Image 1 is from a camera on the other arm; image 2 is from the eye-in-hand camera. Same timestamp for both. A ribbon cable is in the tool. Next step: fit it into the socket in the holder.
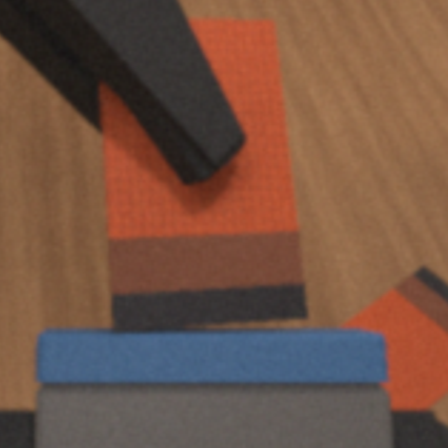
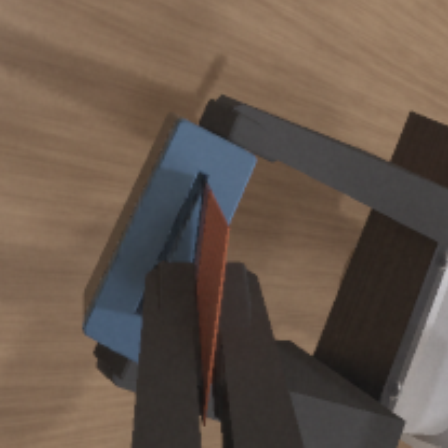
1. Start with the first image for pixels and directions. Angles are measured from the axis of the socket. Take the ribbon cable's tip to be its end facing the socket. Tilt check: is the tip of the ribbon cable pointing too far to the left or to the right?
right

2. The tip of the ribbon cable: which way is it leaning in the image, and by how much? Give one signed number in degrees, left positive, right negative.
-3°

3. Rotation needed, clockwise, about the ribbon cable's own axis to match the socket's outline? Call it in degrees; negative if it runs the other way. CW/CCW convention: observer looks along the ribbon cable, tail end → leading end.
+18

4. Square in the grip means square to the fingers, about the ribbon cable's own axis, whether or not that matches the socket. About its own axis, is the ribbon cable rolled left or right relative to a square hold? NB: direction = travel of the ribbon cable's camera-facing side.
left

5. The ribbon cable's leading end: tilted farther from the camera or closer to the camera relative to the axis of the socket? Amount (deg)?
closer, 1 degree

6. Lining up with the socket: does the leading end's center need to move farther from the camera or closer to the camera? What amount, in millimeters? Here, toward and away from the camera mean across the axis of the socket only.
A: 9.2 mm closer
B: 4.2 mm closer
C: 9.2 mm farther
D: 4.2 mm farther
D

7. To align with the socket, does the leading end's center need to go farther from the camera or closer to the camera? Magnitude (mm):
farther, 4.2 mm
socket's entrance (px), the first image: x=206, y=330
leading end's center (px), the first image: x=213, y=325
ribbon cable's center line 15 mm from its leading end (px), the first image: x=202, y=191
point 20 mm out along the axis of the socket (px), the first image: x=201, y=158
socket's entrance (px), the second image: x=172, y=242
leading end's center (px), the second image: x=195, y=252
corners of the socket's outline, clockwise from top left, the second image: x=198, y=171, x=207, y=176, x=144, y=317, x=135, y=312
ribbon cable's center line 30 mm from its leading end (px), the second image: x=212, y=308
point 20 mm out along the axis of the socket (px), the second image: x=184, y=270
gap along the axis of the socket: 0.7 mm
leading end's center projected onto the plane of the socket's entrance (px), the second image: x=195, y=251
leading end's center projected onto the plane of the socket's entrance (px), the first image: x=213, y=332

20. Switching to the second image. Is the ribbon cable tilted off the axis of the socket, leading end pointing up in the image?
yes

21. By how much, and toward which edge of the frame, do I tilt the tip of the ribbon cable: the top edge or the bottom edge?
2° toward the bottom edge
